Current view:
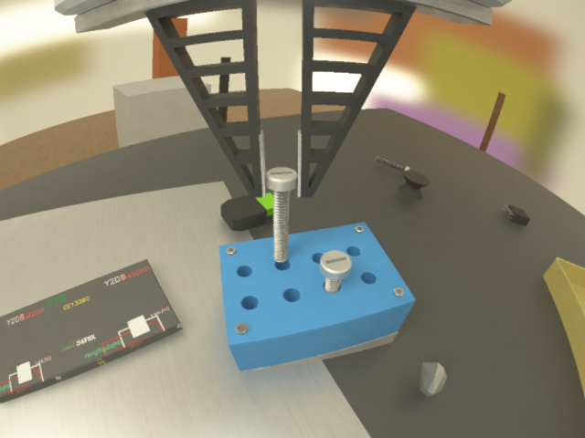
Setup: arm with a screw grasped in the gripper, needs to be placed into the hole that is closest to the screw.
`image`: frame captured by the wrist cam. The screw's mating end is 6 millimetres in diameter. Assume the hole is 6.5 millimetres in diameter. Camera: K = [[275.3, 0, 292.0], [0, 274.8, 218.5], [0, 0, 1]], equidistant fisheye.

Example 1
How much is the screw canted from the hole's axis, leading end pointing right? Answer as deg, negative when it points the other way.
-2

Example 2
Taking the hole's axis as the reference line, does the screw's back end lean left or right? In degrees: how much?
right, 2°

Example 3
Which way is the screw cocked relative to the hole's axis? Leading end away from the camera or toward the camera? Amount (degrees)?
toward, 3°

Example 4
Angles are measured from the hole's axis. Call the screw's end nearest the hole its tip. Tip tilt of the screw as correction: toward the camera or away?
As correction, the tip should be tilted 3° away from the camera.

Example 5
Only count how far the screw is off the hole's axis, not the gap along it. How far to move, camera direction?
3.3 mm toward the camera.

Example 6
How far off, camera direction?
3.3 mm too far from the camera.
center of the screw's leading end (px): [280, 258]
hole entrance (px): [282, 264]
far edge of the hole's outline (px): [282, 258]
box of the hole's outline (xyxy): [275, 258, 290, 269]
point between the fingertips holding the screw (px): [281, 193]
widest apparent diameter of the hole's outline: 15 px
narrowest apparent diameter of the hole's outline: 11 px
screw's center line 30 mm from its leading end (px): [281, 197]
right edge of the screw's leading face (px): [287, 257]
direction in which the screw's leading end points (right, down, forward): [-0.03, 0.82, 0.57]

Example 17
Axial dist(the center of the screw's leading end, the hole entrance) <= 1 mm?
yes
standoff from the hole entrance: 0.3 mm
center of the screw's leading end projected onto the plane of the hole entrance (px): [280, 258]
